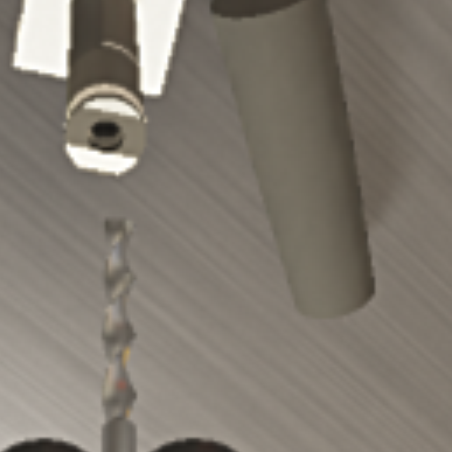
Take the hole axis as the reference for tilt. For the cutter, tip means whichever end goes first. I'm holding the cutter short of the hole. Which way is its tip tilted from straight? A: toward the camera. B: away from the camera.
A

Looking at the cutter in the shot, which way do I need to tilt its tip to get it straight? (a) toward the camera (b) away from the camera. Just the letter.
b

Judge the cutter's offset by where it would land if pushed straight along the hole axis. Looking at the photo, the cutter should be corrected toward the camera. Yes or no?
Yes

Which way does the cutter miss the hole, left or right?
right

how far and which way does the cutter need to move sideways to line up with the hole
1.1 mm left

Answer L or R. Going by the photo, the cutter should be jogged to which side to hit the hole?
L
